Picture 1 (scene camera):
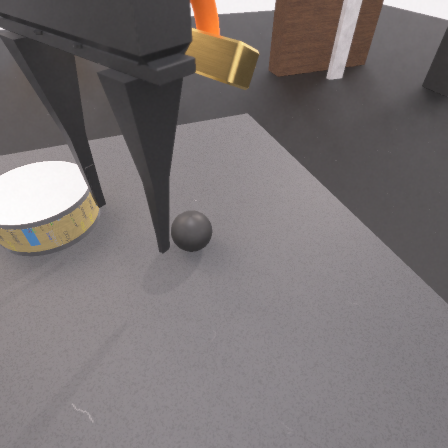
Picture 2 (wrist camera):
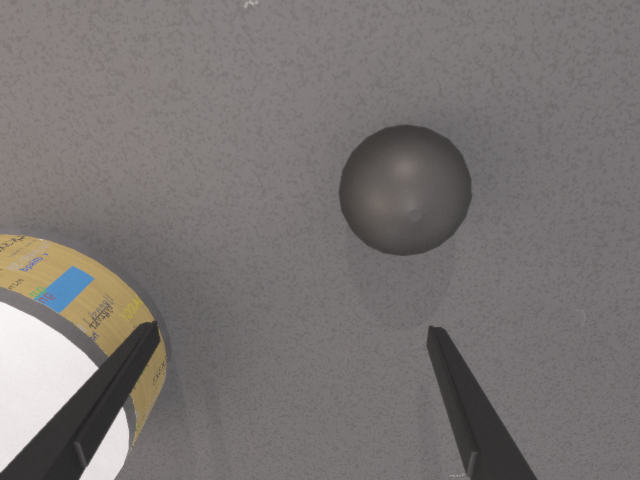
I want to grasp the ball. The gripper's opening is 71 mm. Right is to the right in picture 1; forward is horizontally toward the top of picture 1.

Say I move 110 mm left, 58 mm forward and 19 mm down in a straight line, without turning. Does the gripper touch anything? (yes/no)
yes
